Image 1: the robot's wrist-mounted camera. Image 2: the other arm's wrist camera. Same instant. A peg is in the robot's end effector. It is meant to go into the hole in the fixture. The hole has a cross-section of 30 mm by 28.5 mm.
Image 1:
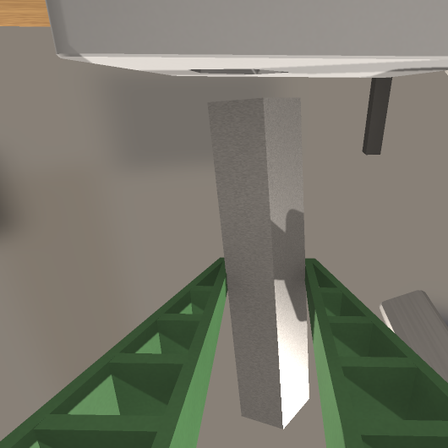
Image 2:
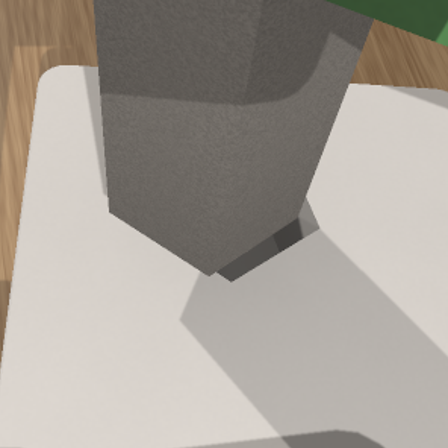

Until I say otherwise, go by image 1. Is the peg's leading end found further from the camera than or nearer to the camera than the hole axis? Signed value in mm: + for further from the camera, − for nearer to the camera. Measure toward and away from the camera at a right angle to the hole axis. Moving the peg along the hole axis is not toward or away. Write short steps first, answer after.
Image 1: tip at [252, 100], hole at [237, 71]
Image 2: tip at [204, 188], hole at [230, 200]
Let g be the gap along the axis, d the offset away from image 1's camera, and s the offset to the right in image 1
s ≈ 4.3 mm
In image 1 it looks 8.3 mm out along the axis: 1.0 g + 0.05 d = 8.3
In image 2 it looks -4.2 mm across the axis (right is positive): -1.0 d = -4.2
Solving: g = 8.1 mm, d = 4.2 mm
So: 4.2
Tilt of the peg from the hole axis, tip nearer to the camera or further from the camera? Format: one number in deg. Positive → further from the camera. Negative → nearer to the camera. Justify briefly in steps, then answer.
If it were straight, the peg would be seen about 91° from end-on
It's seen about 88° from end-on
Its back end leans 91 - 88 = 3° nearer to the camera, so its tip points further from the camera
So: 3
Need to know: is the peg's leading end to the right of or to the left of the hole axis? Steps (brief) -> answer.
Tip at [252, 100], hole at [237, 71]
Gap along the axis ≈ 8.1 mm
Pushed straight in, it lands at [252, 72]
Its miss has a component of 14.5 px to the right
Scale that way ≈ 3.34 px/mm
Offset = 14.5 / 3.34 = 4.3 mm
So: right
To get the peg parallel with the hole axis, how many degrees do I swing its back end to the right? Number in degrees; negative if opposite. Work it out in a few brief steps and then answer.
Tip at [252, 100]
50 mm back along its center line: [262, 247]
If it were straight, that would be at [254, 244]
The difference has a component of 8.4 px to the right
At about 2.74 px/mm, that's 8.4 / 2.74 = 3.1 mm
Its back end leans asin(3.1 / 50) = 4° that way, so its tip points to the left
So: -4
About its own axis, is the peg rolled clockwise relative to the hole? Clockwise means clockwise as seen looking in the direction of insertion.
no
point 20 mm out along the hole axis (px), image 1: [239, 141]
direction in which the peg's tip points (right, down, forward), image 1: [-0.06, -0.95, -0.30]
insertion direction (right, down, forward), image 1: [0.01, -0.93, -0.36]
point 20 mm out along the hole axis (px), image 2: [238, 114]
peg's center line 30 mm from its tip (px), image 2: [226, 41]
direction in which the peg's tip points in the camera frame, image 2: [-0.19, 0.34, 0.92]
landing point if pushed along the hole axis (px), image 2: [203, 219]
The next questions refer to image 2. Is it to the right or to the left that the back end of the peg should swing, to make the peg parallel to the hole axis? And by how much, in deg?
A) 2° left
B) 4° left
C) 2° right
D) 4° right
B
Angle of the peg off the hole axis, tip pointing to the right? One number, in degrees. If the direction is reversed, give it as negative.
-4
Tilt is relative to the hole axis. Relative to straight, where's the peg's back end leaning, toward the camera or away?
It's leaning toward the camera.
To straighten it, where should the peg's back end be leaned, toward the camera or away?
It should be leaned away from the camera.
